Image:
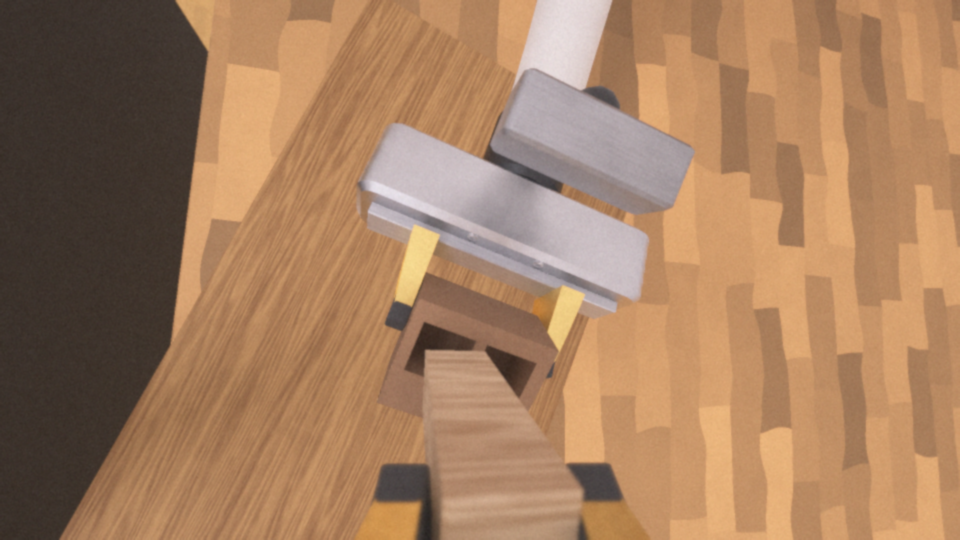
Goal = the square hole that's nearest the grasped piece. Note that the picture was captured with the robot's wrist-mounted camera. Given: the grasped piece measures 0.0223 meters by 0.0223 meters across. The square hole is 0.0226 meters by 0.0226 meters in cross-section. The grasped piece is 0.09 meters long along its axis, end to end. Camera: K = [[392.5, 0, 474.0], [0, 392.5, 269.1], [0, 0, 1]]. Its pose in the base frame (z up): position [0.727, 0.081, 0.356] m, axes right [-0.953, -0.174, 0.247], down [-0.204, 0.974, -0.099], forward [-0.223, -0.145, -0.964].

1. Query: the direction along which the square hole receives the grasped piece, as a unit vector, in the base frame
[-0.11, -0.37, -0.92]
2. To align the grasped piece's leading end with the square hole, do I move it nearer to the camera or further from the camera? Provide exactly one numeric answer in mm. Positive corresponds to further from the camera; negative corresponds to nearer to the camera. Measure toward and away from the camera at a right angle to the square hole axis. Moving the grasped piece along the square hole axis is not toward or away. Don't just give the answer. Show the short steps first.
Leading end at (453, 379), square hole at (439, 355)
Gap along the axis ≈ 11.6 mm
Pushed straight in, it lands at (453, 364)
Its miss has a component of 9.1 px further from the camera
Scale that way ≈ 2.25 px/mm
Offset = 9.1 / 2.25 = 4.0 mm
Final answer: -4.0
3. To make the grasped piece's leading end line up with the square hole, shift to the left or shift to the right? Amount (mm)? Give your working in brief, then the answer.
Leading end at (453, 379), square hole at (439, 355)
Gap along the axis ≈ 11.6 mm
Pushed straight in, it lands at (453, 364)
Its miss has a component of 13.5 px to the right
Scale that way ≈ 2.47 px/mm
Offset = 13.5 / 2.47 = 5.5 mm
Final answer: Left, 5.5 mm
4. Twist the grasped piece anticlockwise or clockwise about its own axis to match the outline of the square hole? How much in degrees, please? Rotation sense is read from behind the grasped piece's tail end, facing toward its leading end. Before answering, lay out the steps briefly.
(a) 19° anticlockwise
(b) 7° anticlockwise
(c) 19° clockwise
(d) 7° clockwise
Across its leading end, its midline runs from (426, 379) to (480, 379)
Matched to the square hole, that would run from (428, 370) to (478, 387)
So it's rolled about 19° anticlockwise
Final answer: c
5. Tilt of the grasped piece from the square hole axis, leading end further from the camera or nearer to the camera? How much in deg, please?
Further, 12°
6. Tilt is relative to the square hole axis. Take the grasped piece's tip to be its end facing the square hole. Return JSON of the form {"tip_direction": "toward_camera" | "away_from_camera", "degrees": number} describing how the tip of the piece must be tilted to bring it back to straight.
{"tip_direction": "toward_camera", "degrees": 12}
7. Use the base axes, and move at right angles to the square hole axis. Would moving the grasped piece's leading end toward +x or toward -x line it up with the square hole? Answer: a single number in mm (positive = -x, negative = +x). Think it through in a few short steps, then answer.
Move to the right ≈ -5.5 mm, along [-0.97, -0.17, 0.18]
Move further from the camera ≈ -4.1 mm, along [-0.22, 0.91, -0.34]
x: -5.5 × -0.97 + -4.1 × -0.22 = 6.2 mm
Final answer: -6.2
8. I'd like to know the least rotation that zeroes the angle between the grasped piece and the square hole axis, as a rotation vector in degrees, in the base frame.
[-12, 3, 0]
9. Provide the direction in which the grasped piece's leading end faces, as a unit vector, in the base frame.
[-0.07, -0.16, -0.98]
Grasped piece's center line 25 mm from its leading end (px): (461, 404)
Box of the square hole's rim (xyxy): [403, 321, 476, 387]
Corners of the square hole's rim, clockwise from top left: (424, 321), (476, 340), (455, 387), (403, 369)
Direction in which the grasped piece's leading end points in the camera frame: [-0.15, -0.04, 0.99]
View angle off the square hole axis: 27°
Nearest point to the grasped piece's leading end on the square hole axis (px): (439, 369)
